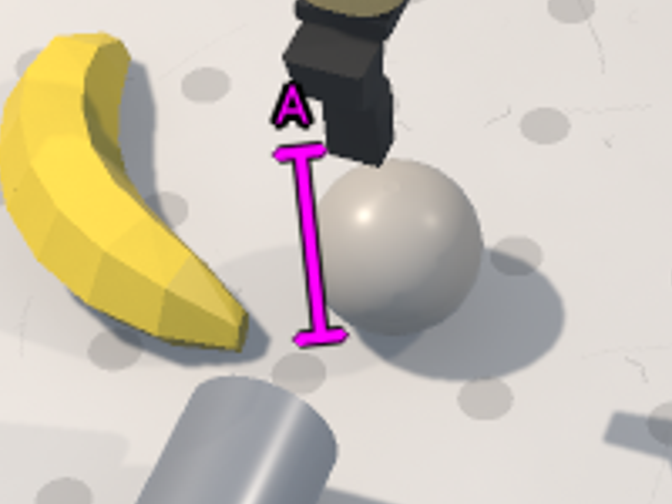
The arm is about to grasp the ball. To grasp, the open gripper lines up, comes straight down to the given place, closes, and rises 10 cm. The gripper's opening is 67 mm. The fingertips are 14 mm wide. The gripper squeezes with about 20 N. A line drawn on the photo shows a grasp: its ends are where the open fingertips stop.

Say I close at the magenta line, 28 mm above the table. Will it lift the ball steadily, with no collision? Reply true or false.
false
